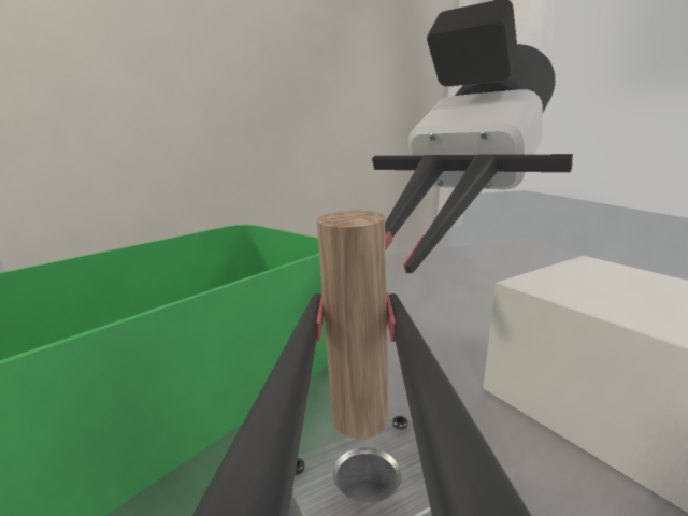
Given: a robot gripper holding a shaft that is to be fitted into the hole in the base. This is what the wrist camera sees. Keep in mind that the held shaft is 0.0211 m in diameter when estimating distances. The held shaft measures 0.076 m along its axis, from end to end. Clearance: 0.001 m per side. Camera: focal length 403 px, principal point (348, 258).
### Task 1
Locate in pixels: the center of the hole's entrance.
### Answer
(367, 473)

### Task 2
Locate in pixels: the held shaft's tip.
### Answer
(360, 417)

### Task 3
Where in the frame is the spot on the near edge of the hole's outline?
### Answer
(366, 499)

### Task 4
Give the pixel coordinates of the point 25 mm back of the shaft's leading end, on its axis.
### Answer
(357, 359)

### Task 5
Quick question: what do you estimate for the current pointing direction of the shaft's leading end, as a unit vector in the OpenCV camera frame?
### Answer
[0.05, 0.94, 0.34]

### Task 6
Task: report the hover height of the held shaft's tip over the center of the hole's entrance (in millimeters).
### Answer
22

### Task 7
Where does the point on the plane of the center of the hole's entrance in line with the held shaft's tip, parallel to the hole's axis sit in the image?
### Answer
(360, 465)

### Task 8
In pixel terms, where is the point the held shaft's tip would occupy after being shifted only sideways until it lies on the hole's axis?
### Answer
(368, 424)

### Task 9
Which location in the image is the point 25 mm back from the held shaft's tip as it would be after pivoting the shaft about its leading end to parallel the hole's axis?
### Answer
(361, 358)

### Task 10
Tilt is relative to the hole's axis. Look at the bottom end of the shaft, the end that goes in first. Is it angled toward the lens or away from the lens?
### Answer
away

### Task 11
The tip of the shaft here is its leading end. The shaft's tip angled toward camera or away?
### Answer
away

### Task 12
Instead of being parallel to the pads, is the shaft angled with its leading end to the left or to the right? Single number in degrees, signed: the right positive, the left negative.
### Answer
3

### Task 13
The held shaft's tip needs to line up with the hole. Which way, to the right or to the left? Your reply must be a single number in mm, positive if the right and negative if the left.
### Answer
3

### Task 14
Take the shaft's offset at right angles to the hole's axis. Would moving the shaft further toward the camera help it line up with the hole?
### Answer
Yes

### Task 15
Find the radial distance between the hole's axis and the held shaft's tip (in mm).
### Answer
5
